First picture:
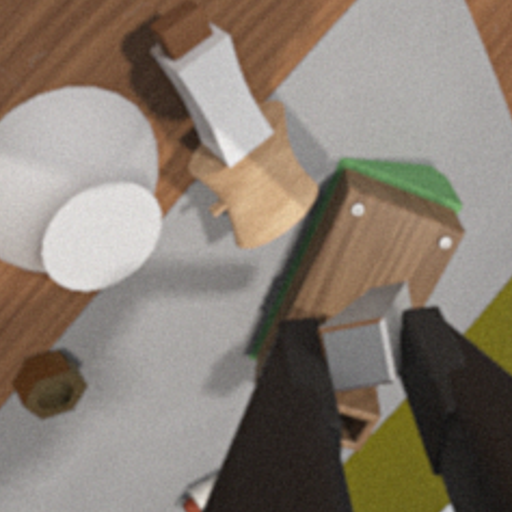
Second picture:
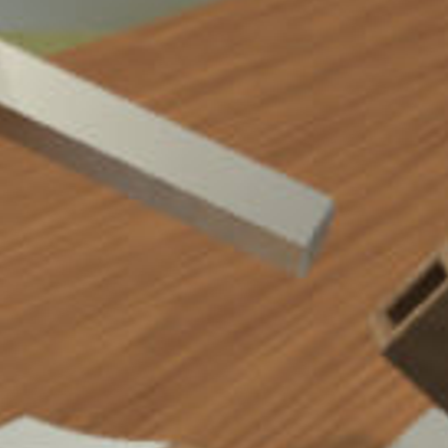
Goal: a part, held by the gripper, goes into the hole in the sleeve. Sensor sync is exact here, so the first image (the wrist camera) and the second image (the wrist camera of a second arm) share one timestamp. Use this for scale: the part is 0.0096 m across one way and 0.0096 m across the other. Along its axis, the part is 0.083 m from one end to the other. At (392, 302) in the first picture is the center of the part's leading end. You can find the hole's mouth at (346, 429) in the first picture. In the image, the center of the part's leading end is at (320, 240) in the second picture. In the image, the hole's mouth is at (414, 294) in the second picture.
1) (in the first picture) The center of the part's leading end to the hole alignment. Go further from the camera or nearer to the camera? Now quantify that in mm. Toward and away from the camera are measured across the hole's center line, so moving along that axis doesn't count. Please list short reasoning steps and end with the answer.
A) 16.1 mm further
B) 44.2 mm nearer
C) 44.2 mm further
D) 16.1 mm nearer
The first picture: tip at (392, 302), hole at (346, 429)
The second picture: tip at (320, 240), hole at (414, 294)
Let g be the gap along the axis, d the offset away from the first picture's camera, and s the offset to the right in the first picture
s ≈ 17.5 mm
In the first picture it looks -31.9 mm out along the axis: 0.67 g + 0.74 d - 0.05 s = -31.9
In the second picture it looks 15.6 mm out along the axis: 0.96 g - 0.25 d + 0.12 s = 15.6
Solving: g = 2.5 mm, d = -44.2 mm
Final answer: C
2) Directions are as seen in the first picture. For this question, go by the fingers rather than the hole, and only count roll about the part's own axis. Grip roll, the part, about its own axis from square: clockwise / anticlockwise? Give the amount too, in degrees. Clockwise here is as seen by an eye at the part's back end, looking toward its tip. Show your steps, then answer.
Across its tip, its midline runs from (377, 305) to (407, 298)
Square in the fingers, that would run from (376, 303) to (407, 300)
So it's rolled about 7° anticlockwise
Final answer: anticlockwise, 7°
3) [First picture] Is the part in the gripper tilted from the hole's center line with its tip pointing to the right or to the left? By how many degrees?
right, 7°
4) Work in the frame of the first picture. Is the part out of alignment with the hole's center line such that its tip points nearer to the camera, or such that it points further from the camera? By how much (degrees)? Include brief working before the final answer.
Tip at (392, 302)
50 mm back along its center line: (376, 326)
If it were straight, that would be at (420, 430)
The difference has a component of 90.8 px nearer to the camera
At about 3.97 px/mm, that's 90.8 / 3.97 = 22.9 mm
Its back end leans asin(22.9 / 50) = 27° that way, so its tip points further from the camera
Final answer: further, 27°
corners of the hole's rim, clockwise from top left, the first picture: (338, 412), (369, 422), (354, 444), (324, 435)
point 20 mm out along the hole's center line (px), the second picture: (303, 189)
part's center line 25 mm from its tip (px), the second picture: (169, 168)
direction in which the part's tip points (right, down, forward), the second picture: [0.90, 0.43, 0.03]
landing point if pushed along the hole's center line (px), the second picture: (332, 251)
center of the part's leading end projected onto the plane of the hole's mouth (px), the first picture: (391, 297)
